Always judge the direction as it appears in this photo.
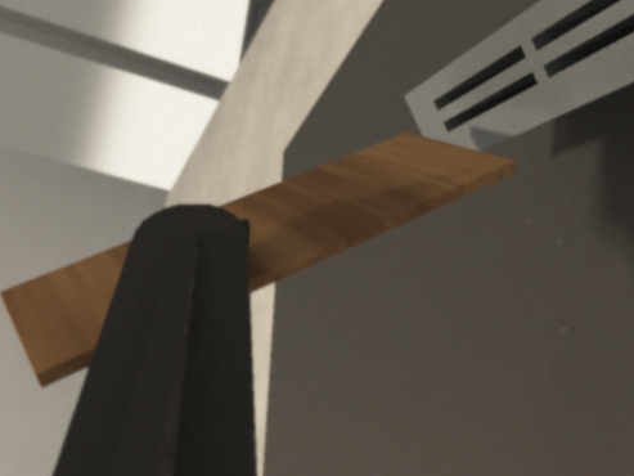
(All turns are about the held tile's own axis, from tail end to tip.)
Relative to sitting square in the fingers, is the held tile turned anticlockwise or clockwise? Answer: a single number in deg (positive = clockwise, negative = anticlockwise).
-20
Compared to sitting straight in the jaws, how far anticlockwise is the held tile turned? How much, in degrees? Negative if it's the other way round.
+20
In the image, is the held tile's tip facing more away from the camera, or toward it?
away
